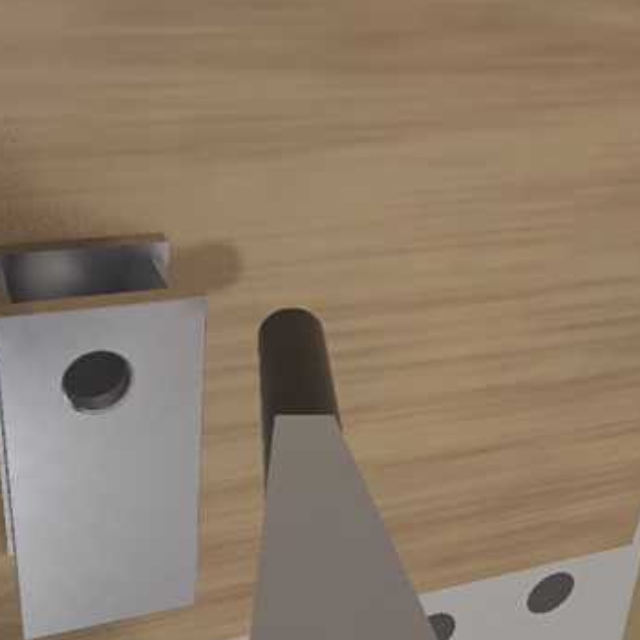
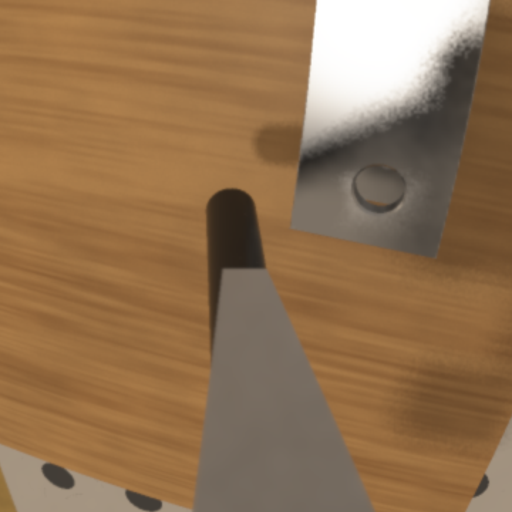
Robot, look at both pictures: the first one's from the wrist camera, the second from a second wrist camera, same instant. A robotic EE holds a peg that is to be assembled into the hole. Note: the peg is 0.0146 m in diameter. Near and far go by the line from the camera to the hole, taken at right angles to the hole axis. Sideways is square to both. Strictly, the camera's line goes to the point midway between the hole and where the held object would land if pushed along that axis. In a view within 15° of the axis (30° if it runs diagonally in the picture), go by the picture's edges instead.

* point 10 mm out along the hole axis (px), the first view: x=107, y=407
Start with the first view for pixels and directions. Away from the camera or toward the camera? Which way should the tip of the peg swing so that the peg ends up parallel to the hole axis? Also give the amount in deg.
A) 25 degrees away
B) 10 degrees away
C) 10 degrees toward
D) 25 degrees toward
C
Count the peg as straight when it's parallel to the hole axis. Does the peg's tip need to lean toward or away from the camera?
It needs to lean toward the camera.
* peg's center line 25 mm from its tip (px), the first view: x=298, y=398
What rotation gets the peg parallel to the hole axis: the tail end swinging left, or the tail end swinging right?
right
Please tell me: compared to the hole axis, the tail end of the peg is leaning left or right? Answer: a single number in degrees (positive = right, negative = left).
-17
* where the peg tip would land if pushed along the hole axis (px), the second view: x=239, y=197
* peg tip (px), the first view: x=291, y=337
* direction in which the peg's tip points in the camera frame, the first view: [0.00, -0.48, 0.88]
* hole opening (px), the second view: x=379, y=190
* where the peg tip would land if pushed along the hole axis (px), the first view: x=275, y=318
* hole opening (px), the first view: x=98, y=383
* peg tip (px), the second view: x=230, y=210
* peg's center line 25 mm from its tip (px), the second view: x=235, y=256
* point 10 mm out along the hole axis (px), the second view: x=376, y=205
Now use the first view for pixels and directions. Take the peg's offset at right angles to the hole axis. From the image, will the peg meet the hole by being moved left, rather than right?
Yes
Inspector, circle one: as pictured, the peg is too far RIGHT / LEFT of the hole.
Right
